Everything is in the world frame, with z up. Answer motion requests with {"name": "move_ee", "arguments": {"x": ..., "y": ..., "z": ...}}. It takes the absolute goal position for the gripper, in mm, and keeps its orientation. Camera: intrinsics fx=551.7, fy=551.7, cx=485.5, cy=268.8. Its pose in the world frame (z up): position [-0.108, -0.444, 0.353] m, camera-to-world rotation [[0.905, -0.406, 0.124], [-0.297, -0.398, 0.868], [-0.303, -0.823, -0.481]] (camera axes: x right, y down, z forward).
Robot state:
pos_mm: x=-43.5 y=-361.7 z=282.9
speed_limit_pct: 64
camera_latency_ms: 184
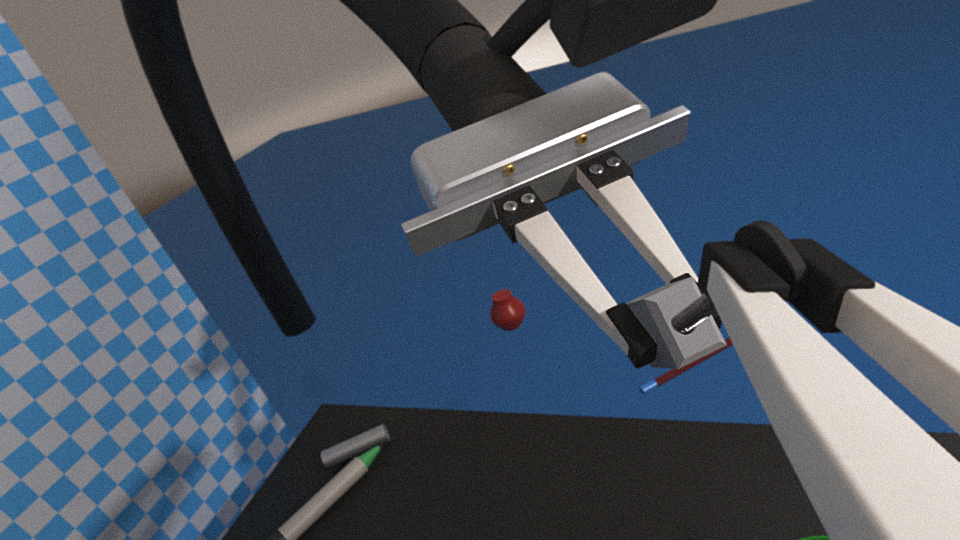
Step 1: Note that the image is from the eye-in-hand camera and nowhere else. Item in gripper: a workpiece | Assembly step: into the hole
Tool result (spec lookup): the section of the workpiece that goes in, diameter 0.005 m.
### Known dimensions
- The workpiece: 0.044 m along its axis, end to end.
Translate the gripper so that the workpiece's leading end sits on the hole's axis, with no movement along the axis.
{"name": "move_ee", "arguments": {"x": -31.7, "y": -364.1, "z": 279.5}}

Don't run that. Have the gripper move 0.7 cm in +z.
{"name": "move_ee", "arguments": {"x": -43.5, "y": -361.7, "z": 289.9}}
